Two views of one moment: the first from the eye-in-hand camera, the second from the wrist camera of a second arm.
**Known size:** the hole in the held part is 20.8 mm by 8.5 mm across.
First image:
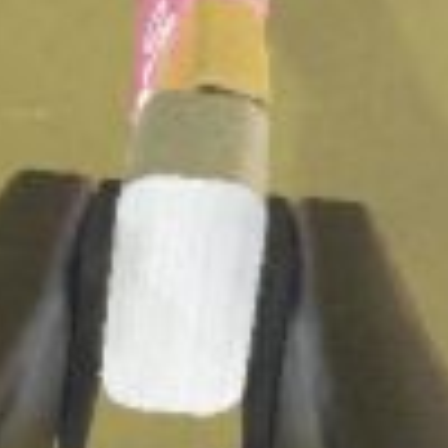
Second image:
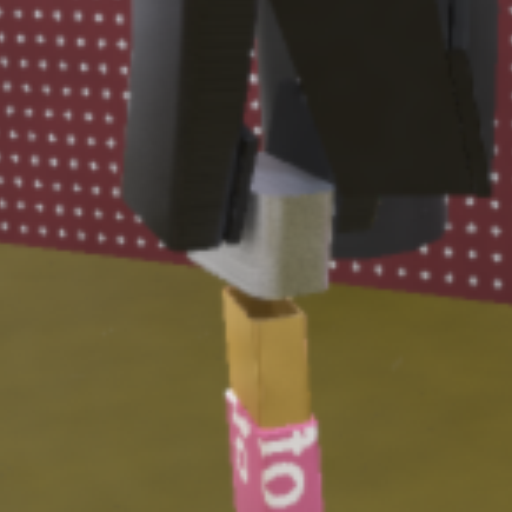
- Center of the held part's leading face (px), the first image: (193, 201)
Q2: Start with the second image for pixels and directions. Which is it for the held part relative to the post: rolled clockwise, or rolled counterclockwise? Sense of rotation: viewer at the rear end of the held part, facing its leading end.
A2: Counterclockwise
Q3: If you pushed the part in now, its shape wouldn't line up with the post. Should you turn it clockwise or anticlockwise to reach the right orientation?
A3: Turn it clockwise.
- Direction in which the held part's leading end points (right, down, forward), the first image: [-0.03, -0.38, 0.93]
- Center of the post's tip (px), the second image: (262, 300)
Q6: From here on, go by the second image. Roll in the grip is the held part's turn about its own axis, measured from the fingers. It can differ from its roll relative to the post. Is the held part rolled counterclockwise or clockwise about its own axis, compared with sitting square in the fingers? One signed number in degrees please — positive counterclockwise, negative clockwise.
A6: 0
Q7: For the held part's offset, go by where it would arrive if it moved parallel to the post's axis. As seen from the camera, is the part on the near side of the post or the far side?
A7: far
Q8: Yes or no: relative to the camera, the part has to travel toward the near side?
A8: Yes
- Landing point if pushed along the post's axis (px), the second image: (258, 296)
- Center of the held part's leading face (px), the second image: (256, 271)
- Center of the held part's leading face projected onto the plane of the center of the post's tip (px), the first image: (193, 177)
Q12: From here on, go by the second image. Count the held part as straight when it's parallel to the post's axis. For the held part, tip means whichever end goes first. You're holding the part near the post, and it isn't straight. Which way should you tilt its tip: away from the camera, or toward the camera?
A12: toward
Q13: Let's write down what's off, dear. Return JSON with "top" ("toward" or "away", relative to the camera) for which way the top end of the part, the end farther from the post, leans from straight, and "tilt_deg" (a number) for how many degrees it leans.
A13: {"top": "toward", "tilt_deg": 2}
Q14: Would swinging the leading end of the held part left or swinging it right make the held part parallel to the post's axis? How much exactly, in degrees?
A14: Right, 7°
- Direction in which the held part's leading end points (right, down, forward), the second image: [-0.12, 0.95, 0.28]
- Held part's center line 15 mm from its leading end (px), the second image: (261, 178)
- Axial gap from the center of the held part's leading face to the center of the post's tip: 4.0 mm
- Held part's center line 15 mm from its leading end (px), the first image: (183, 292)
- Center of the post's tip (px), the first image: (201, 159)
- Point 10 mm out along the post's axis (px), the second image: (257, 238)
